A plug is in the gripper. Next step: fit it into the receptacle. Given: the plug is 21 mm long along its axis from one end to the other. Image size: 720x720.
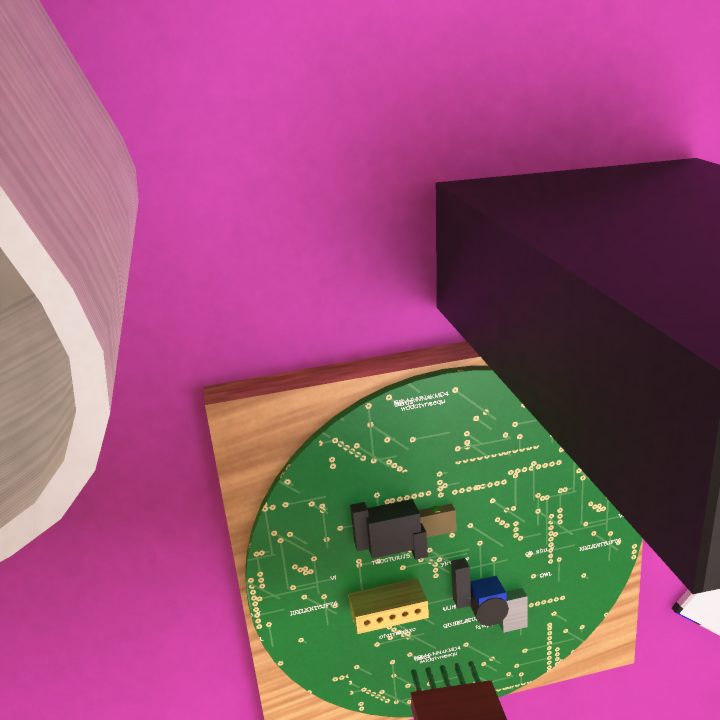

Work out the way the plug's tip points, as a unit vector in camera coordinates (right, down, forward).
[-0.15, -0.36, 0.92]
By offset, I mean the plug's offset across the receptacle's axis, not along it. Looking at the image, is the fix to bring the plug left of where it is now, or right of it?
The fix is to bring it left.
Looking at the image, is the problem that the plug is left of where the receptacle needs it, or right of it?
It's right of it.
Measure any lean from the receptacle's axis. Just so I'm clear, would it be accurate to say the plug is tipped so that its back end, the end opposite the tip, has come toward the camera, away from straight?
Yes
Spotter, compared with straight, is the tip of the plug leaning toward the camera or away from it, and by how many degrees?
Away from the camera, 3.2°
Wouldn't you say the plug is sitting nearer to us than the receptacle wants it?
Yes
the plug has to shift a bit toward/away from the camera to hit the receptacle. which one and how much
away, 2 mm
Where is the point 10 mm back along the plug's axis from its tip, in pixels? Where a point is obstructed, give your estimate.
(457, 711)
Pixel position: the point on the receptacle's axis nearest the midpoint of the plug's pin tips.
(418, 686)
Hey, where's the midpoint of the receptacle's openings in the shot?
(392, 617)
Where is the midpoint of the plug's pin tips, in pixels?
(442, 667)
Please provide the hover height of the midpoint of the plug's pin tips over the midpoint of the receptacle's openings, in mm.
18 mm
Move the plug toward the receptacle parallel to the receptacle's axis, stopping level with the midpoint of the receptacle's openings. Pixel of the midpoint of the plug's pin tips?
(414, 599)
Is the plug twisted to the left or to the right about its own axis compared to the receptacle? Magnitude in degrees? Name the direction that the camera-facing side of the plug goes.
right, 2.9 degrees
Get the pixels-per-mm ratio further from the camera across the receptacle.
3.9
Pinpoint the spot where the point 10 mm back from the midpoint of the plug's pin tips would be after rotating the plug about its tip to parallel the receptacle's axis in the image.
(461, 712)
